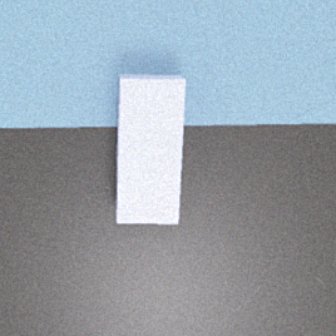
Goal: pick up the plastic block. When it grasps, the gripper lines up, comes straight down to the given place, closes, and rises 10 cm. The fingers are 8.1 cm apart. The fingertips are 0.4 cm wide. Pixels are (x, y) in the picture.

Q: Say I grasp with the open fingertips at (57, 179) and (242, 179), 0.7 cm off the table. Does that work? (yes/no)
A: yes
